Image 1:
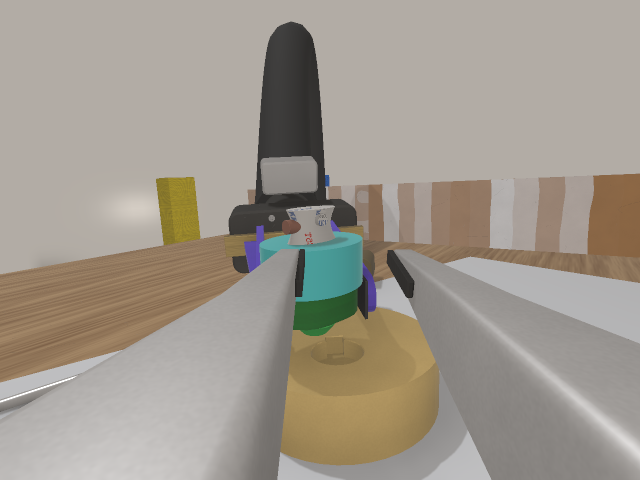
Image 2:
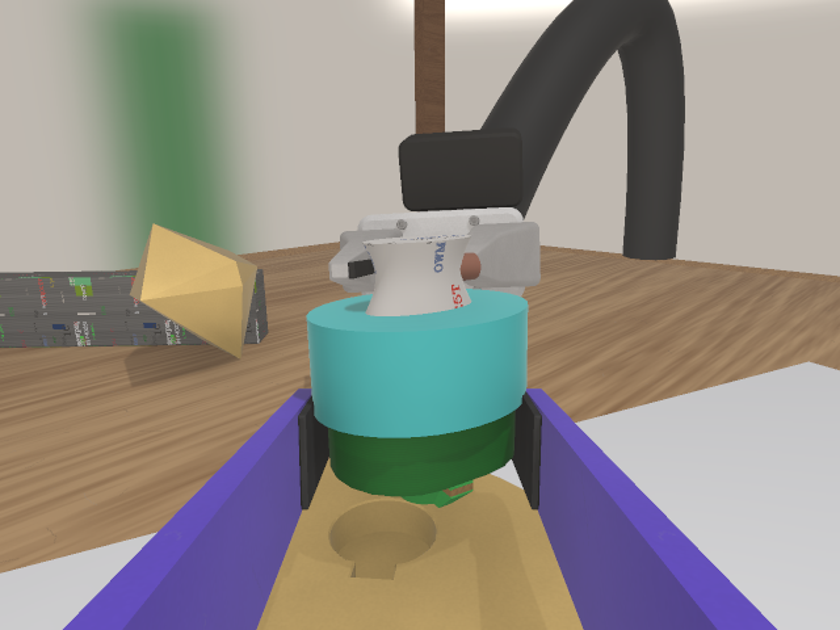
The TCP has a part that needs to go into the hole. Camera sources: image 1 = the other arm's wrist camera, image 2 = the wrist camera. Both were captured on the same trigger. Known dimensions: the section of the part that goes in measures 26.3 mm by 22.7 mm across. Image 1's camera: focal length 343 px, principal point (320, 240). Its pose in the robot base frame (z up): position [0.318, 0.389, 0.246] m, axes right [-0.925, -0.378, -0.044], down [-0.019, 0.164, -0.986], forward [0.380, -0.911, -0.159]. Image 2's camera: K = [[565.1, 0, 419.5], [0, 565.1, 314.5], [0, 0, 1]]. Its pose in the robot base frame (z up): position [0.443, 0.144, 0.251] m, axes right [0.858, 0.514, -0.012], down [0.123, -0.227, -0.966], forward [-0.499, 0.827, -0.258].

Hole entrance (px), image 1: (337, 351)
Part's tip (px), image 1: (315, 330)
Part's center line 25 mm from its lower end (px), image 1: (313, 280)
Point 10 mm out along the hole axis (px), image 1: (336, 331)
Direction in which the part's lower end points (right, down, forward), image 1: [0.03, 0.98, 0.20]
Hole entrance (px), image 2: (383, 529)
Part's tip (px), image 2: (425, 489)
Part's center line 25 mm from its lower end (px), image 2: (422, 390)
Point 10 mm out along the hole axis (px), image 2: (382, 493)
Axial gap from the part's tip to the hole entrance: 11.5 mm
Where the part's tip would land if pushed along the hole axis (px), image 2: (425, 532)
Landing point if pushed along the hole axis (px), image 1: (316, 352)

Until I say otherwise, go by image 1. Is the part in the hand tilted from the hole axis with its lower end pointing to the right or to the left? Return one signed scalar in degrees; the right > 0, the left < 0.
-1.1

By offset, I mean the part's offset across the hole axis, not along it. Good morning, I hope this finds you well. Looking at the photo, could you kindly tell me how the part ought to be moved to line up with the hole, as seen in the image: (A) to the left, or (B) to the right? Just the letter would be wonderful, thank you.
B

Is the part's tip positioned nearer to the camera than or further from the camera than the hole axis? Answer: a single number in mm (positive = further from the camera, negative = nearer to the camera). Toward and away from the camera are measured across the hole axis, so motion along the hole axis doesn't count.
-0.3

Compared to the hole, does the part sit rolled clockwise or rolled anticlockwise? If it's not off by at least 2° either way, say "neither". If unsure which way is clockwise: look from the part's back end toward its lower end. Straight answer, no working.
Anticlockwise

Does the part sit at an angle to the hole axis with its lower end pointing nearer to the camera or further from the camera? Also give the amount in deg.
Further, 2.1°

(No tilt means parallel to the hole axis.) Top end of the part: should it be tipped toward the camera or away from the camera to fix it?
away
